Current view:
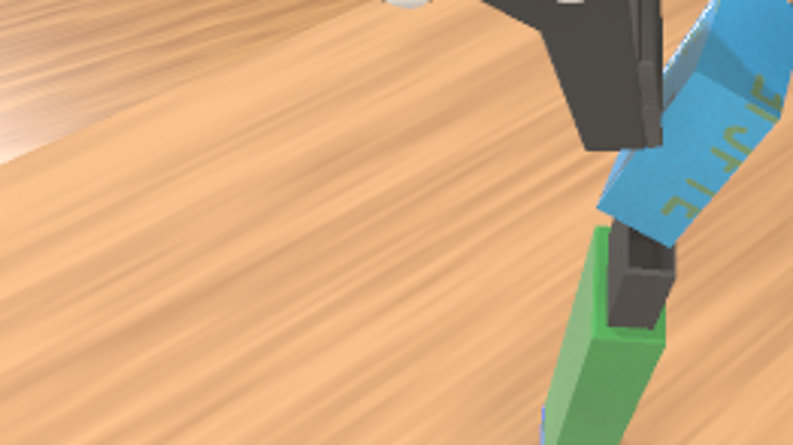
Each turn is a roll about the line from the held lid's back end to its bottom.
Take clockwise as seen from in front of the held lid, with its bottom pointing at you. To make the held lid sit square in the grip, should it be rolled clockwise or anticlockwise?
clockwise
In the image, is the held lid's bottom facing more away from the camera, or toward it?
away
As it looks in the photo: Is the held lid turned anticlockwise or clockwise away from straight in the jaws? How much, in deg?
16 deg clockwise
